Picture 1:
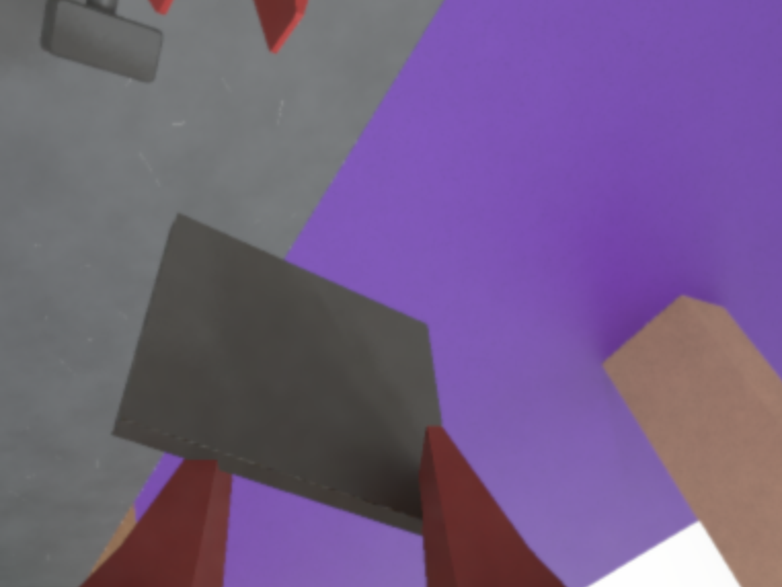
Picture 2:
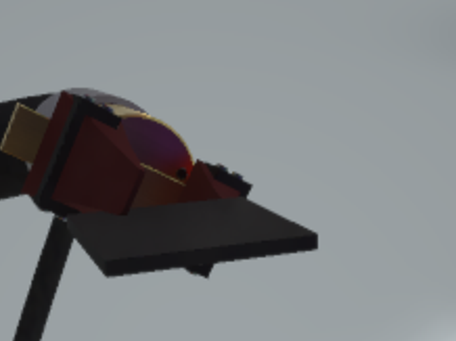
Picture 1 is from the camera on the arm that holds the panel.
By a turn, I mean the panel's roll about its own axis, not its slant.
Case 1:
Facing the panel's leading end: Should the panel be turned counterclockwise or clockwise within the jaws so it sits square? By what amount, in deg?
29 deg clockwise
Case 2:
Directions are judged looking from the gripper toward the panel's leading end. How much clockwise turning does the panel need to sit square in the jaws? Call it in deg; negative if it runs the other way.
-29
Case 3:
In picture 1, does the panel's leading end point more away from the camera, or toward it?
away
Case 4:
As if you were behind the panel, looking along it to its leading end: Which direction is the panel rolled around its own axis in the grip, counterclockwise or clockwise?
clockwise
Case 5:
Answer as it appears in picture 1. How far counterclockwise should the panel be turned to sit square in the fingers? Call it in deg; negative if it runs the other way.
29
